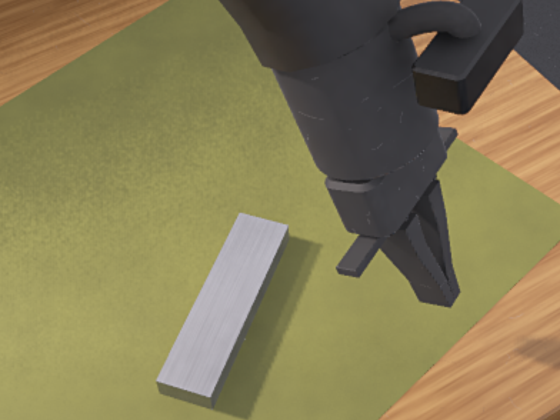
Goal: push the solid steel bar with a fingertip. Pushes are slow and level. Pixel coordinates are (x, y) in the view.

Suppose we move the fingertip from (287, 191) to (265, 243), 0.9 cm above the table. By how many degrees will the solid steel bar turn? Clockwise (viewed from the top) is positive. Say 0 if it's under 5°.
0
